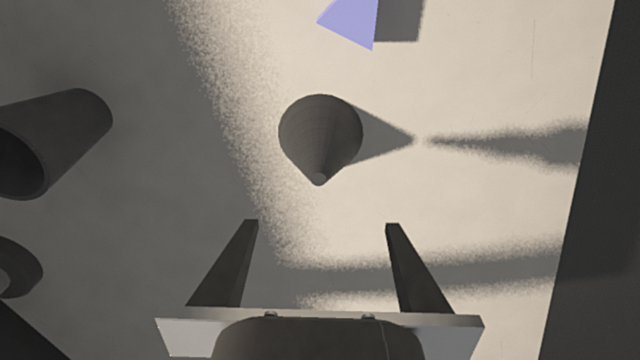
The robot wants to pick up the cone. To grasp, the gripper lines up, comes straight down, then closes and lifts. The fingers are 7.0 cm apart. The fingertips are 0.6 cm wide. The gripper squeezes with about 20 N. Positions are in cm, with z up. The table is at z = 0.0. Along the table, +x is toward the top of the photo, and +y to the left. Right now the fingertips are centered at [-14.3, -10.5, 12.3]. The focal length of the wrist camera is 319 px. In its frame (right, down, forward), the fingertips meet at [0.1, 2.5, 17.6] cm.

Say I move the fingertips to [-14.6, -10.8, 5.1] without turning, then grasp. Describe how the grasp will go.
It's held firmly, and lifts cleanly.
